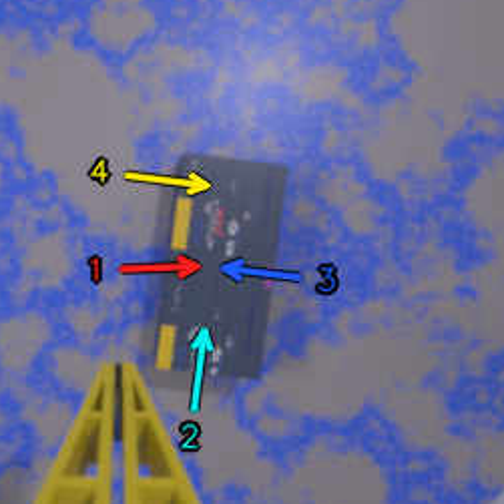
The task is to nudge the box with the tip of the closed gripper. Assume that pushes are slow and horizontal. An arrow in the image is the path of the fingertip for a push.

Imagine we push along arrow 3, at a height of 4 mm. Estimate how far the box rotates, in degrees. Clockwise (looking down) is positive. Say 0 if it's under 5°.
0
